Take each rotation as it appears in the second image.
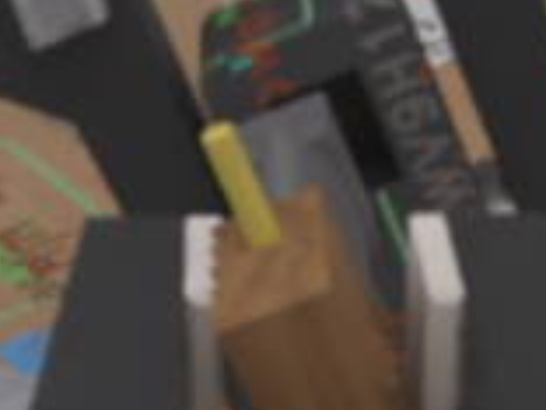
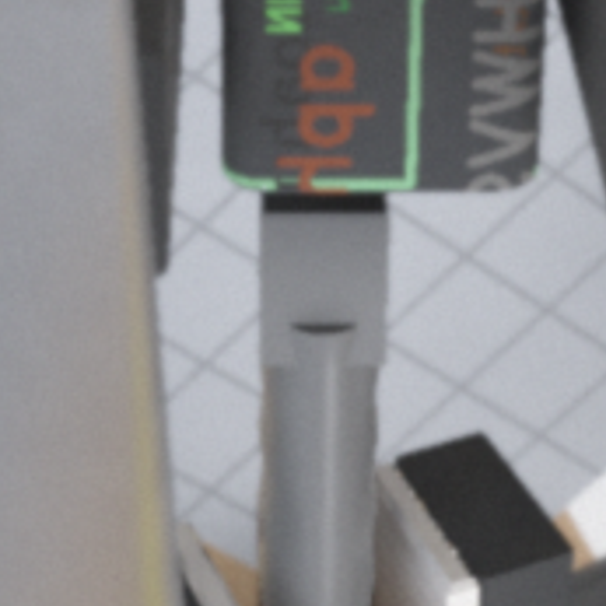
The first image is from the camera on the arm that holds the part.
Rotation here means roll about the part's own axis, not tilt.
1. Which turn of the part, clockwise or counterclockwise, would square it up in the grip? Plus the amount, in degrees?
counterclockwise, 23 degrees
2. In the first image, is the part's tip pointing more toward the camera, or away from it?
away
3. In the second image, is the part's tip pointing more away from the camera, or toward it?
toward
